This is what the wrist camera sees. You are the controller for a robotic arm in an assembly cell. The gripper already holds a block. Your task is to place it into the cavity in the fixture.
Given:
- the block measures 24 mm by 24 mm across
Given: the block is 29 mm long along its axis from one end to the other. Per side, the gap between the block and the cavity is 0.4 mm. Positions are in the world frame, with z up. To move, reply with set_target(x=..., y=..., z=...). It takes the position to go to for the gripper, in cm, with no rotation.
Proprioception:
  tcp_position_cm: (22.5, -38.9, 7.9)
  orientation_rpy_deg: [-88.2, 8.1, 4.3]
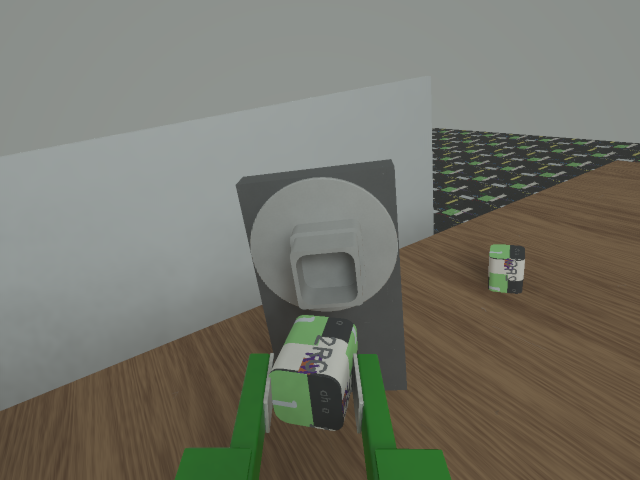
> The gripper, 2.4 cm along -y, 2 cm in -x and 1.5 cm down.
set_target(x=20.5, y=-41.3, z=6.4)
